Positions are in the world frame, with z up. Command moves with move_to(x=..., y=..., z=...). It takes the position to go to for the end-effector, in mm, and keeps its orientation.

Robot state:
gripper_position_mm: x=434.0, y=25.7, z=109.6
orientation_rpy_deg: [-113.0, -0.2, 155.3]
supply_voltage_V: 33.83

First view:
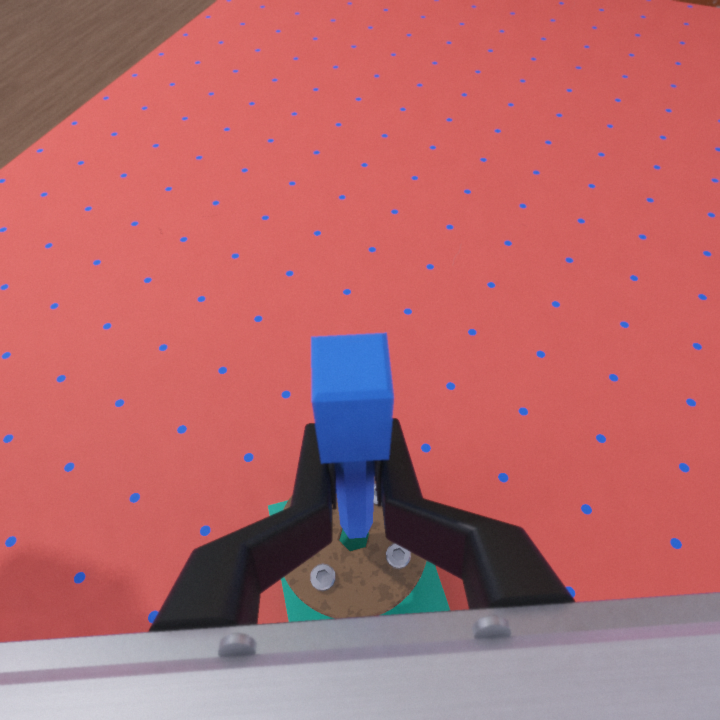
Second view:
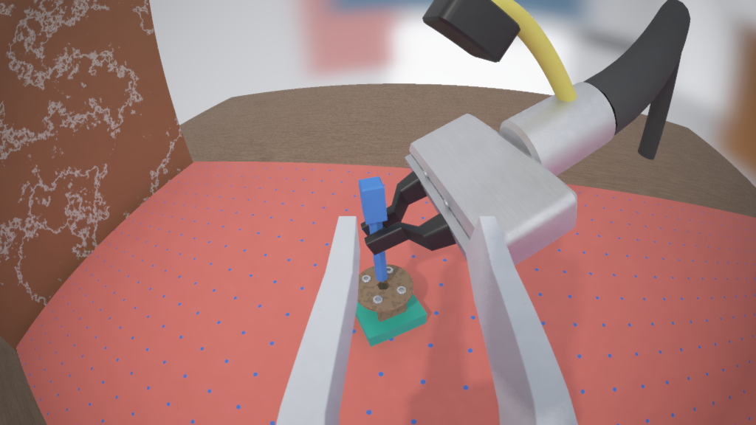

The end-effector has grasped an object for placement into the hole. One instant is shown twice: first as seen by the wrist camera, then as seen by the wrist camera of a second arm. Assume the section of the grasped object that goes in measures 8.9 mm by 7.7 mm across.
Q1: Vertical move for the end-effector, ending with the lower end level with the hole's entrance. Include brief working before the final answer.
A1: Now at x=434.0, y=25.7, z=109.6
Move by x=0.0, y=0.0, z=-8.1
x: 434.0 + 0.0 = 434.0
y: 25.7 + 0.0 = 25.7
z: 109.6 - 8.1 = 101.5
Final answer: move_to(x=434.0, y=25.7, z=101.5)
